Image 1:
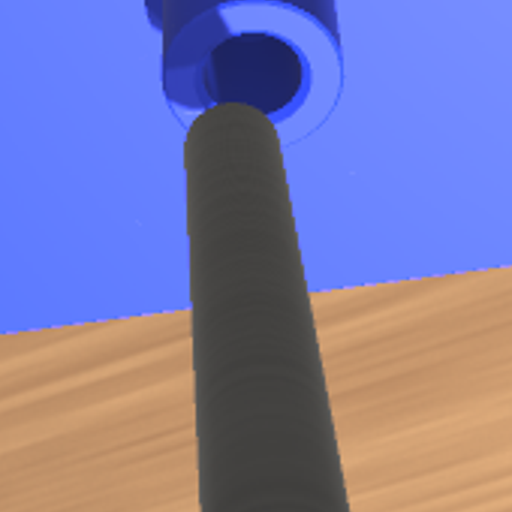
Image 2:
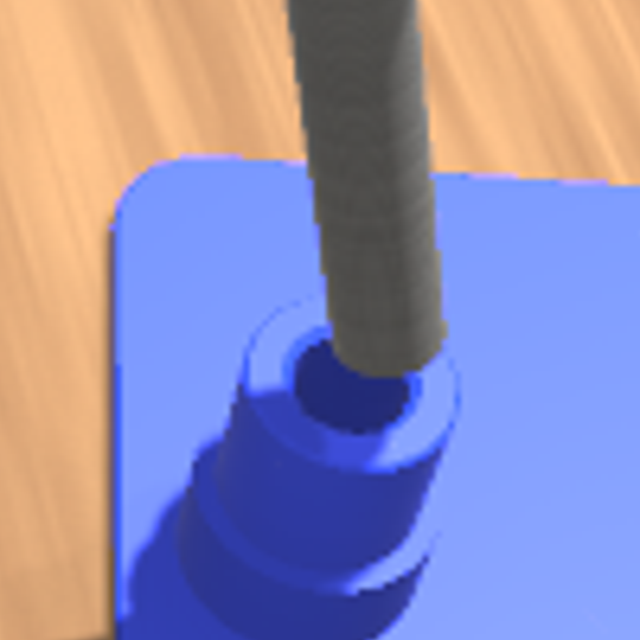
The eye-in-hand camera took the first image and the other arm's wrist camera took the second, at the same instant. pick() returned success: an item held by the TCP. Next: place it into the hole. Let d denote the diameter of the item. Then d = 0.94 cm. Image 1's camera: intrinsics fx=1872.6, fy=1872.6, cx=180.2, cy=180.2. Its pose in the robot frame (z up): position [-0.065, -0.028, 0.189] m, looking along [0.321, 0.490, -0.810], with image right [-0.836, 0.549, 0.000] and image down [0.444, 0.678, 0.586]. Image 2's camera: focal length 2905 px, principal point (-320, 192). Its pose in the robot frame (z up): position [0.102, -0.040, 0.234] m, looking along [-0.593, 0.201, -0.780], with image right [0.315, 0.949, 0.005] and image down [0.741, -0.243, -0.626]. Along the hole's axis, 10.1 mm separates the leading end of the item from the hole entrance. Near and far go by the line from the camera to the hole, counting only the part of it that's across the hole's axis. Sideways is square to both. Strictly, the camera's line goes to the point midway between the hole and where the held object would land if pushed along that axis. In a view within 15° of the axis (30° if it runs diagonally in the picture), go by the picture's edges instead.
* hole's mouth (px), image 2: (352, 379)
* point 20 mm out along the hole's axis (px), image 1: (259, 197)
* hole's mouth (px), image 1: (252, 79)
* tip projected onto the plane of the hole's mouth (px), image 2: (365, 403)

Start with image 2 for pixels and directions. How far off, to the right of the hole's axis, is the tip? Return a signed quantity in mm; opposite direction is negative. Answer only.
1.7

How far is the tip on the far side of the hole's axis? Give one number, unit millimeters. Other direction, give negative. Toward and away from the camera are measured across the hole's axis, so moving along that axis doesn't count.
-2.1

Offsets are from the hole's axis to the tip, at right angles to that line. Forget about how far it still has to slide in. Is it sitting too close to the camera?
Yes
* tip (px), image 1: (232, 148)
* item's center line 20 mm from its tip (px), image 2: (370, 170)
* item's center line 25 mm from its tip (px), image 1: (243, 249)
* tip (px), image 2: (388, 333)

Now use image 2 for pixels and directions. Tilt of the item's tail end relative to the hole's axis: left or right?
left

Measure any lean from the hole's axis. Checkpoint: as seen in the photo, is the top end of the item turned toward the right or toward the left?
left
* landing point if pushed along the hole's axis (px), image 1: (229, 91)
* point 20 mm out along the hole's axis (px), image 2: (398, 235)
